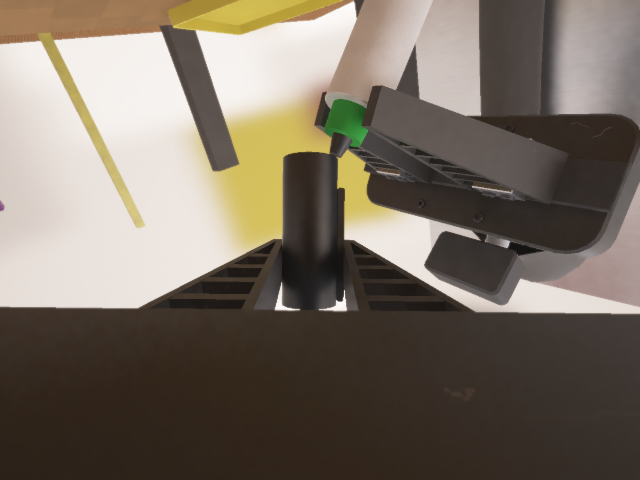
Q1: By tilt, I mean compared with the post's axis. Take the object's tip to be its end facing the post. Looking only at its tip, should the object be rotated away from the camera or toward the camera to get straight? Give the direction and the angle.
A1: Toward the camera, 3.0°
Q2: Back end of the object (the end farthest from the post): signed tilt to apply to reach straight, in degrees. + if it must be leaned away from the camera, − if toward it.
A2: 3.0°
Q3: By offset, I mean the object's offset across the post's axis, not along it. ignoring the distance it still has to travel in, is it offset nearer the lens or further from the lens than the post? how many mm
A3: further from the lens, 3.2 mm
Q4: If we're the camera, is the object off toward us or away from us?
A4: away from us
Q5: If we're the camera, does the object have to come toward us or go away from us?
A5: toward us
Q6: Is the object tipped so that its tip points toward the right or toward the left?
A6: Its tip points toward the left.
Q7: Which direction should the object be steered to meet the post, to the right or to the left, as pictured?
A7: It should be steered to the right.
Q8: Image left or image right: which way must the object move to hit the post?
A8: Image right
